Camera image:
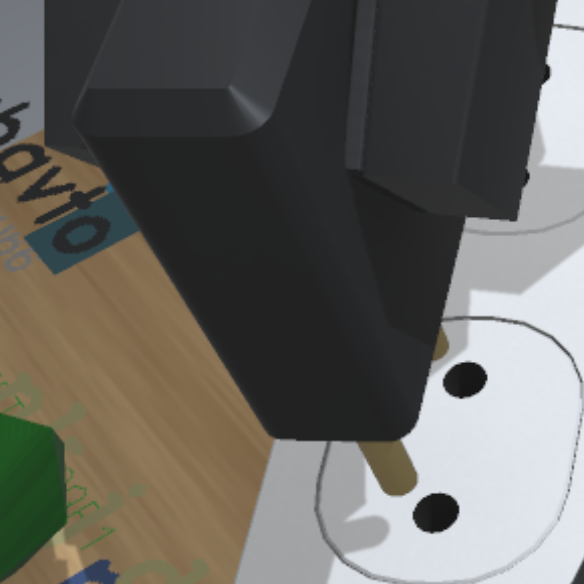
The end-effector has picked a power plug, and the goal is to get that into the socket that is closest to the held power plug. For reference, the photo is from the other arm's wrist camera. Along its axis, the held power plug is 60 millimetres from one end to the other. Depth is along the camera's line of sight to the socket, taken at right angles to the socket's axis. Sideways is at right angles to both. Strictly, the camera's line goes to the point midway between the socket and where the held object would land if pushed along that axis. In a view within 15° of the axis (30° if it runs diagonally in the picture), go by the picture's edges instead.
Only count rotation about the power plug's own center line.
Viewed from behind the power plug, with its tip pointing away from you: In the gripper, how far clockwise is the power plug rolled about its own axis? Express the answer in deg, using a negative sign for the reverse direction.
-6
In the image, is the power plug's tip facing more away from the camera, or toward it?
away
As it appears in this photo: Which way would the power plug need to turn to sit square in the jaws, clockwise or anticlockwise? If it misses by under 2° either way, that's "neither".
clockwise
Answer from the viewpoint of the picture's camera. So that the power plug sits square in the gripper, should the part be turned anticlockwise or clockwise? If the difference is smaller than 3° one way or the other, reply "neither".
clockwise
